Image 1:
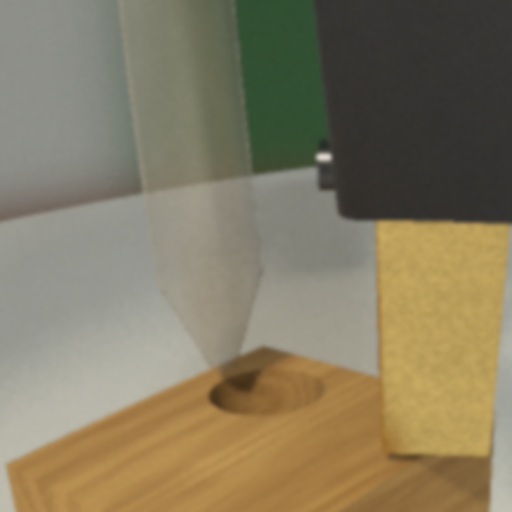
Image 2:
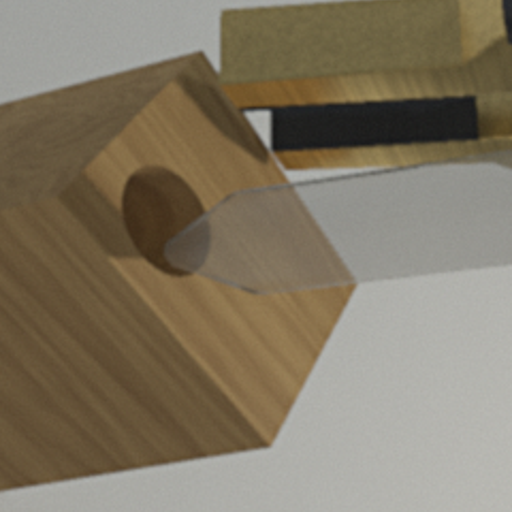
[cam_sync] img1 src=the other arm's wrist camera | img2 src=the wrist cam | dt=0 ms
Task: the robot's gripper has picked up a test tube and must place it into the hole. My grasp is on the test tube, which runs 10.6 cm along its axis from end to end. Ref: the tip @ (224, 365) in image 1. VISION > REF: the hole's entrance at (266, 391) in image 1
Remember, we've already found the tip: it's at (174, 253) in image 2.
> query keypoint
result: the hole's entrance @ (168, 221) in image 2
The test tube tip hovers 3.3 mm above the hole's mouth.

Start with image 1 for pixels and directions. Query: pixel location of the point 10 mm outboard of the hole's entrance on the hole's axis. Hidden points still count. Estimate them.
(263, 328)
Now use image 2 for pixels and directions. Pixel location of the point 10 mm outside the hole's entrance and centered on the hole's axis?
(223, 209)
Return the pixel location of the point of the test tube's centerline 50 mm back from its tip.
(474, 213)
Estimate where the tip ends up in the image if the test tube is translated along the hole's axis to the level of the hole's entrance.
(156, 257)
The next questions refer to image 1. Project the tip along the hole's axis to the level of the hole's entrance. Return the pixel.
(225, 386)
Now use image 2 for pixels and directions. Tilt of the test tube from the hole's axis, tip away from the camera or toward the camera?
away
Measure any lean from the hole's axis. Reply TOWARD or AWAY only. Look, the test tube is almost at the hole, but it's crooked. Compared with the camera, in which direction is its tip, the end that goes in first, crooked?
AWAY
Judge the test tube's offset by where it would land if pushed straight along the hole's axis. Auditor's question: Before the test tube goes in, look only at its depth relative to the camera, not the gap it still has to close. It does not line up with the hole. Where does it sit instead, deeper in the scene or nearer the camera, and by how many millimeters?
Nearer the camera, 5.0 mm
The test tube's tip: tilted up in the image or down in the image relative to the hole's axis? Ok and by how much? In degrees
up, 4°
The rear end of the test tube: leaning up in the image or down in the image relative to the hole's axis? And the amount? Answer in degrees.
down, 4°
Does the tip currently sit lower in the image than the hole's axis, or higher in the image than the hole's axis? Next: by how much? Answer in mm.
lower, 4.9 mm
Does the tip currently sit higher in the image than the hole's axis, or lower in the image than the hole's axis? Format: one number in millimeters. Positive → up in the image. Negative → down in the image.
-4.9
